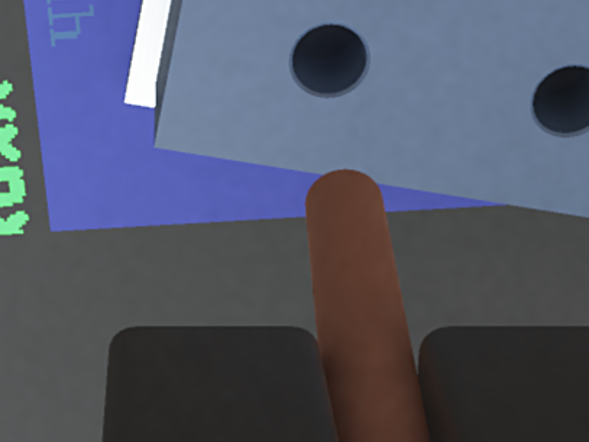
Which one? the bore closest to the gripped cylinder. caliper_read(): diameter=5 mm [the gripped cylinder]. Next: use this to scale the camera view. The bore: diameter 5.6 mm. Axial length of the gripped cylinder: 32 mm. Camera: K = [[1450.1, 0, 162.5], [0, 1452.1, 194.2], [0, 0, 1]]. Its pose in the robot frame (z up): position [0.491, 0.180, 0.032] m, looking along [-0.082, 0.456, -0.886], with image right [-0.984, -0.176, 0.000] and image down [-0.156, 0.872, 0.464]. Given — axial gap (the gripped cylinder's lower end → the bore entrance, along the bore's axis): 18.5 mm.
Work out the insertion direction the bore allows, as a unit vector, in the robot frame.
[0.00, 0.00, -1.00]
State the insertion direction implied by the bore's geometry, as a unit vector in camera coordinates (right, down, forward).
[0.00, -0.46, 0.89]
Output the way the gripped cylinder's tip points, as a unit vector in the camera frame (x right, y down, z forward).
[0.04, -0.47, 0.88]
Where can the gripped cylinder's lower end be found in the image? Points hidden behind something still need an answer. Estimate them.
(343, 199)
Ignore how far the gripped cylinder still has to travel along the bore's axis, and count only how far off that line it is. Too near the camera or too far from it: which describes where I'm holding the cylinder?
Too far from it.
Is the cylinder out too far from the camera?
Yes
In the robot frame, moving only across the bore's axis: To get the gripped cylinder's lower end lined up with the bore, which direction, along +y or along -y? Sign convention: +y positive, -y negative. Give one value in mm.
-2
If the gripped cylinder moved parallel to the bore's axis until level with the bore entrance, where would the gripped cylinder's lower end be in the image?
(316, 84)
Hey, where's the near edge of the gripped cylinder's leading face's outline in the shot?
(336, 174)
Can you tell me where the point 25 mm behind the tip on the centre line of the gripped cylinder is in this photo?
(377, 440)
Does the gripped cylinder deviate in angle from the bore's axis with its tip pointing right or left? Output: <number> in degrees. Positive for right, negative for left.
+2
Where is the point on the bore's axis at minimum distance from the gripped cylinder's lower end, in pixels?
(359, 172)
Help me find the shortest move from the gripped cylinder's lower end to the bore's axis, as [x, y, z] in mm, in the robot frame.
[-0.6, -2.0, 0.0]
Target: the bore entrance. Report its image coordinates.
(329, 60)
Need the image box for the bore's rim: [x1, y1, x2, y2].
[292, 25, 366, 95]
